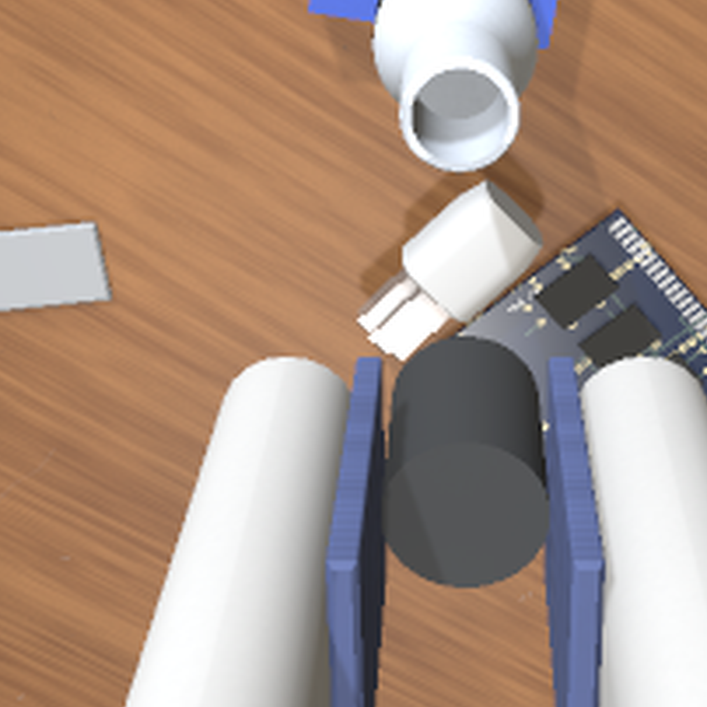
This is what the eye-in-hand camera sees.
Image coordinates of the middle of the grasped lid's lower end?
[465, 401]

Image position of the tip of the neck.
[460, 116]

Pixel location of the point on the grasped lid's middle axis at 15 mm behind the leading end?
[465, 478]

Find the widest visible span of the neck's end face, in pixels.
121

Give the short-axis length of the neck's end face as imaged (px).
115

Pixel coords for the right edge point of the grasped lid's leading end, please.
[539, 398]

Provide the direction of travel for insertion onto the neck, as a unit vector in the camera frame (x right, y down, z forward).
[-0.02, -0.38, 0.92]

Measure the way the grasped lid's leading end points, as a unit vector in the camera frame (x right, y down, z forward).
[0.00, -0.37, 0.93]

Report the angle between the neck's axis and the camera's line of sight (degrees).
18

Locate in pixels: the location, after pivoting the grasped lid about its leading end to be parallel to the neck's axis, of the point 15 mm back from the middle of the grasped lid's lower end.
[468, 479]

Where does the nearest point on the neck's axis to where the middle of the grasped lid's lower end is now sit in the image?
[460, 129]

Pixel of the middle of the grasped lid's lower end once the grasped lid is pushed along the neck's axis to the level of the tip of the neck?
[464, 383]

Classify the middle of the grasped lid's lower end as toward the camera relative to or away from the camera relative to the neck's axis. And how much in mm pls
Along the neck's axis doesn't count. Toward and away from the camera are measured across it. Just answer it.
29.3 mm away

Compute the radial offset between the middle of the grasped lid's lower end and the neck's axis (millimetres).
29.3
